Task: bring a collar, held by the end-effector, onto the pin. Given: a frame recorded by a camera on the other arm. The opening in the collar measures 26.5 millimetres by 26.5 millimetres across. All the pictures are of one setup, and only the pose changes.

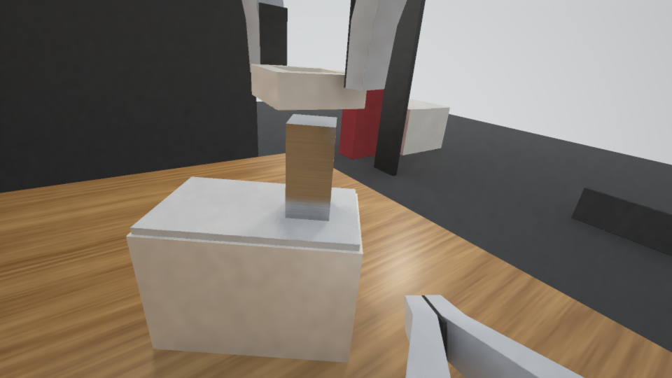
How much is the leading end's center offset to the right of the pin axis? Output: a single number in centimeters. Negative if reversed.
-0.38
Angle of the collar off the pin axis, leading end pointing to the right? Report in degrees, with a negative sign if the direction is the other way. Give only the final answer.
0
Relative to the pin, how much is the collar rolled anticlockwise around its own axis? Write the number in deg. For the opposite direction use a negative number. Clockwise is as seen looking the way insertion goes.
29
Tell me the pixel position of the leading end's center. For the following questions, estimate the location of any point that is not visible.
[305, 101]
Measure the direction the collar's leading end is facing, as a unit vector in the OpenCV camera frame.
[-0.07, 0.91, 0.41]

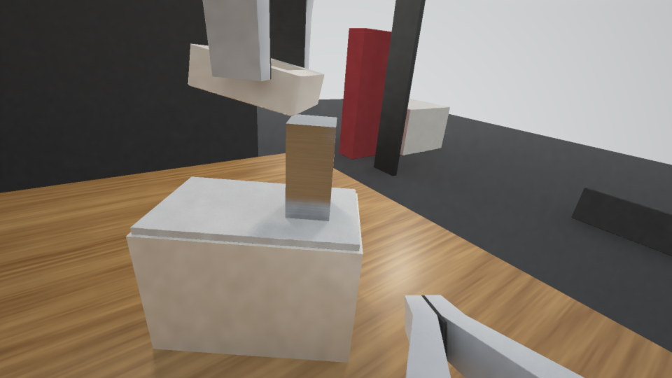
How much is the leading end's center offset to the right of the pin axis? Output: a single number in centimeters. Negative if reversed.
-2.34
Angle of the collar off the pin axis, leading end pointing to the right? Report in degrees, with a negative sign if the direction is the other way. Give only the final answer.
-10
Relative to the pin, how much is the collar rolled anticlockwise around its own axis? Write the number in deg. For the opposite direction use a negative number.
-9
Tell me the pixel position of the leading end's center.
[261, 95]
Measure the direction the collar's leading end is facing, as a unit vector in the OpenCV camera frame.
[-0.25, 0.88, 0.39]

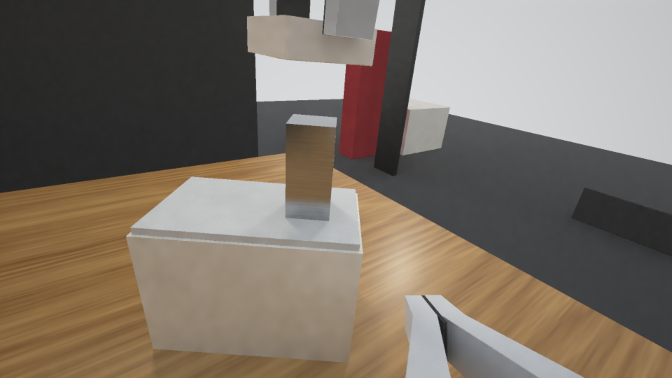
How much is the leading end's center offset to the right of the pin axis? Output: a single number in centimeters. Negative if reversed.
-0.33
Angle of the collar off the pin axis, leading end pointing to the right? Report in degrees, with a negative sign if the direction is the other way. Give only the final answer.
-1
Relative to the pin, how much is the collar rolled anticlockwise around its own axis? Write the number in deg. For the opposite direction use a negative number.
34
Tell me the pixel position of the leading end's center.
[308, 58]
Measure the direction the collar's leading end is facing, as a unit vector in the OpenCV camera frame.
[-0.10, 0.90, 0.42]

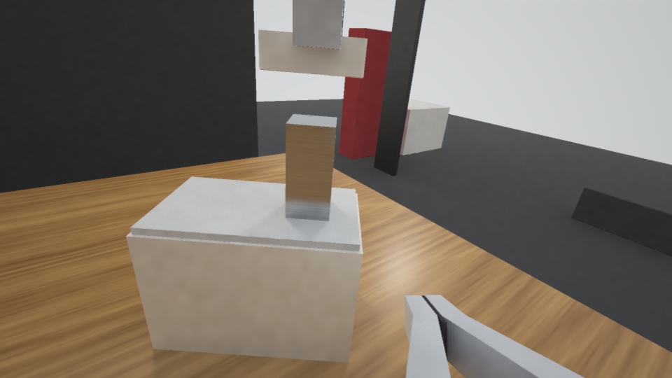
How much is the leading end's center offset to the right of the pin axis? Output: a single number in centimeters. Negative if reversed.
0.00
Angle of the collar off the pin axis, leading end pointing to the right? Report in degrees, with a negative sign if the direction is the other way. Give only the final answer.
0
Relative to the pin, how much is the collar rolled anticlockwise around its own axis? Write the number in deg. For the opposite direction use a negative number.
0
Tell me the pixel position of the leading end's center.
[315, 70]
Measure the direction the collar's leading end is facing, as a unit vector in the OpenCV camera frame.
[-0.07, 0.91, 0.41]

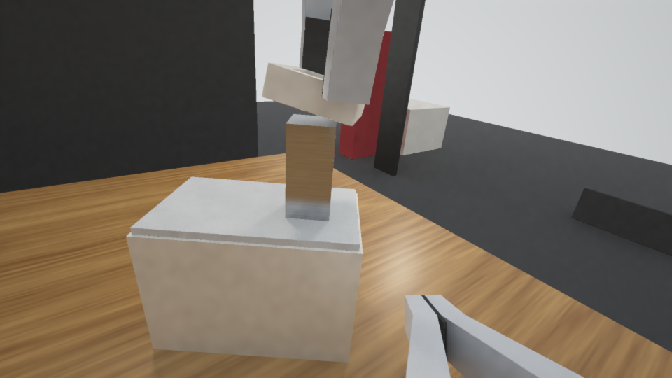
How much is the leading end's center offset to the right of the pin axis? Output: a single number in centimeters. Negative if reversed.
0.15
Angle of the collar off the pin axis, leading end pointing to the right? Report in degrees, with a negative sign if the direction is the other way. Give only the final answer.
-12
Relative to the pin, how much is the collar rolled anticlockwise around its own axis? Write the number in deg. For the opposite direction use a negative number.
-10
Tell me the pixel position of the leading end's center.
[316, 107]
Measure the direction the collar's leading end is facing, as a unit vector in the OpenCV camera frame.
[-0.28, 0.89, 0.36]

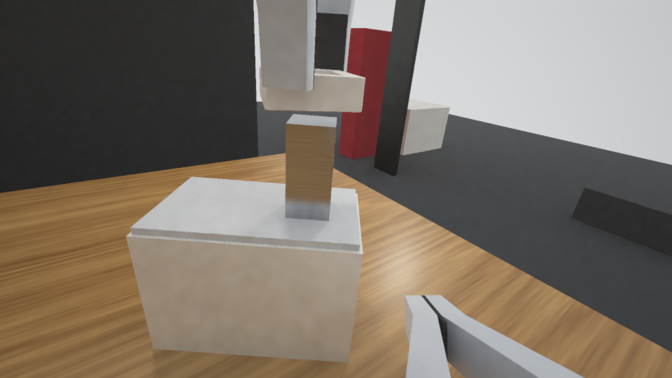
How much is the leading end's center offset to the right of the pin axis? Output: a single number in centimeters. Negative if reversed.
-0.33
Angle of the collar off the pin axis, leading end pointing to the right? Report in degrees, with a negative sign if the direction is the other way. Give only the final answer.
0
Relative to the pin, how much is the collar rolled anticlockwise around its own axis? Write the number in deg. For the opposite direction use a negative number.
17
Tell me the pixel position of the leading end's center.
[307, 102]
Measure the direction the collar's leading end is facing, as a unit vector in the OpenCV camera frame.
[-0.07, 0.91, 0.41]

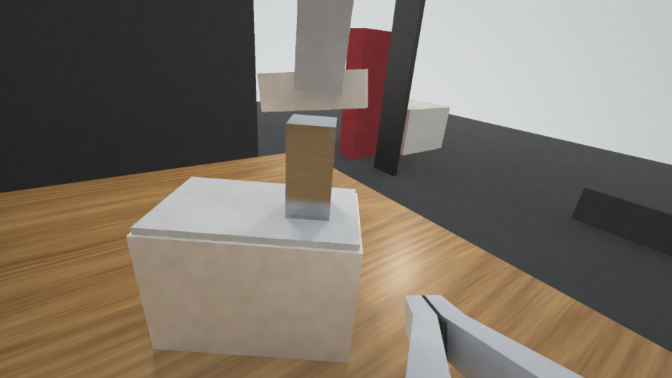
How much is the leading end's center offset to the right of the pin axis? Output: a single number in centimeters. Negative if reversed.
0.16
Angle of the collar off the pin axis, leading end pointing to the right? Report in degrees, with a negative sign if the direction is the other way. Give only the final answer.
6
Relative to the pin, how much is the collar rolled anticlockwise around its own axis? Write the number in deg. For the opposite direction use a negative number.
1
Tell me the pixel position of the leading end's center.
[317, 105]
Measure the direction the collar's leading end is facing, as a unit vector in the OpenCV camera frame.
[0.04, 0.94, 0.35]

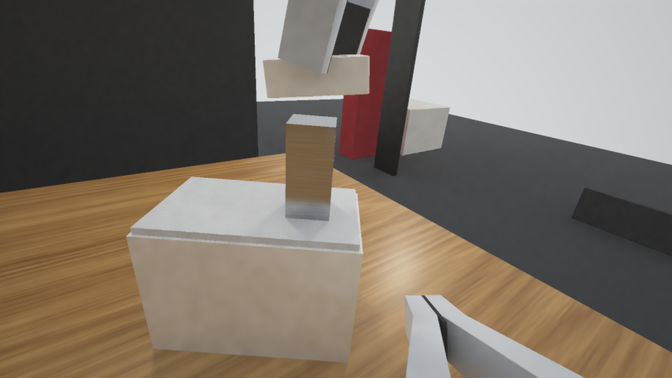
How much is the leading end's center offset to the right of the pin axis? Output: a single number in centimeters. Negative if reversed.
0.19
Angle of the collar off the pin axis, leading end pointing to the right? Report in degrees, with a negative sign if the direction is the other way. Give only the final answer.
6
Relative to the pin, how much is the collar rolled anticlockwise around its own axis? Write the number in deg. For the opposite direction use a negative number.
4
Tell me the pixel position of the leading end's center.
[318, 90]
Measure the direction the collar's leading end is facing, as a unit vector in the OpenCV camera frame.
[0.03, 0.91, 0.41]
